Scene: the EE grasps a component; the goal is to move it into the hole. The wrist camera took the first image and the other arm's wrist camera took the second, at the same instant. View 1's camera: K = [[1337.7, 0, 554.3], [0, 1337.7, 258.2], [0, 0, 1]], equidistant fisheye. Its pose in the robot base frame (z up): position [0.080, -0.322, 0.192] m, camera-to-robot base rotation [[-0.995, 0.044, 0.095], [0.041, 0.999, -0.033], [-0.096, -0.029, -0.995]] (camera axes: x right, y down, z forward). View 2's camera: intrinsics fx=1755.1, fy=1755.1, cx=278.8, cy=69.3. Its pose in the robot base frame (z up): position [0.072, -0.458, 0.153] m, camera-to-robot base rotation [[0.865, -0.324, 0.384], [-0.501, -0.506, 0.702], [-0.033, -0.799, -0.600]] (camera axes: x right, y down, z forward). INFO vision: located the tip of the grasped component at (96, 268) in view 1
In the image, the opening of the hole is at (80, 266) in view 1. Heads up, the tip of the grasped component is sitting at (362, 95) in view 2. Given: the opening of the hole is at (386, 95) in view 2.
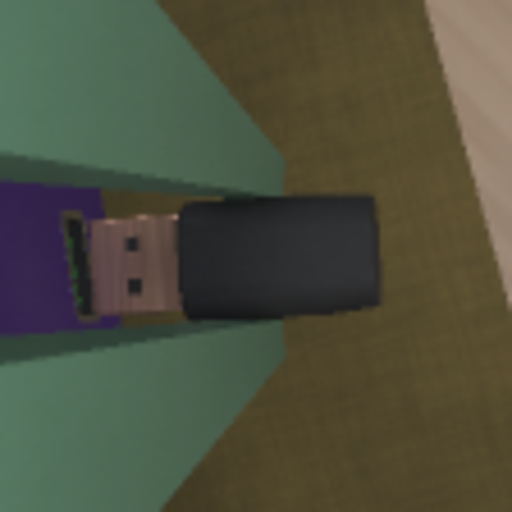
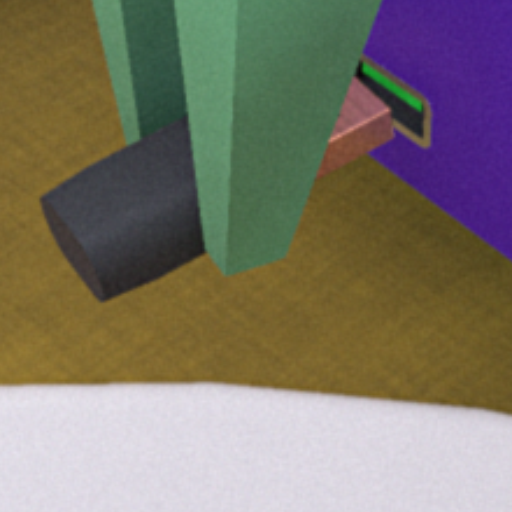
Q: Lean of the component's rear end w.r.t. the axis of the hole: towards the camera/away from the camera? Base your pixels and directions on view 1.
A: away
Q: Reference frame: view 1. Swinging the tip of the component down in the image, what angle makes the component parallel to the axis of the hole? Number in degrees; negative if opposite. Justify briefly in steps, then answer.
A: Tip at (96, 268)
30 mm back along its center line: (326, 254)
If it were straight, that would be at (316, 223)
The difference has a component of 32.7 px down in the image
At about 8.13 px/mm, that's 32.7 / 8.13 = 4.0 mm
Its rear end leans asin(4.0 / 30) = 8° that way, so its tip points up in the image
Final answer: 8
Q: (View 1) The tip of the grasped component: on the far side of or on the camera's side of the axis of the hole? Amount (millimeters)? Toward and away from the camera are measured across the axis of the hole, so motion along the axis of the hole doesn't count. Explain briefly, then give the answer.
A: View 1: tip at (96, 268), hole at (80, 266)
View 2: tip at (362, 95), hole at (386, 95)
Let g be the gap along the axis, d the offset away from view 1's camera, and s the offset downward in view 1
s ≈ 0.7 mm
In view 1 it looks 2.0 mm out along the axis: 0.91 g + 0.42 d = 2.0
In view 2 it looks -1.2 mm across the axis (down is positive): 0.77 d - 0.64 s = -1.2
Solving: g = 2.6 mm, d = -1.0 mm
Final answer: 1.0 mm to the camera's side
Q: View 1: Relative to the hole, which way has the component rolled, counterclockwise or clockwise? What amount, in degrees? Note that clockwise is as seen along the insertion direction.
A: 1 degree counterclockwise
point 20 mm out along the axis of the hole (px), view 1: (221, 236)
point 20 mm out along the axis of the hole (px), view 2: (242, 171)
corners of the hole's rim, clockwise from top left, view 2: (349, 51), (424, 104), (424, 140), (349, 87)
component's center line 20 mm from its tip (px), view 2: (206, 177)
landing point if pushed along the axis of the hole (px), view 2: (381, 85)
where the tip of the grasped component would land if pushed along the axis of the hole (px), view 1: (78, 272)
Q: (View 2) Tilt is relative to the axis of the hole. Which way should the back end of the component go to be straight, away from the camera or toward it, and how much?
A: Toward the camera, 10 degrees.
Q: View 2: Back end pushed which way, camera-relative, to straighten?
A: Toward the camera.
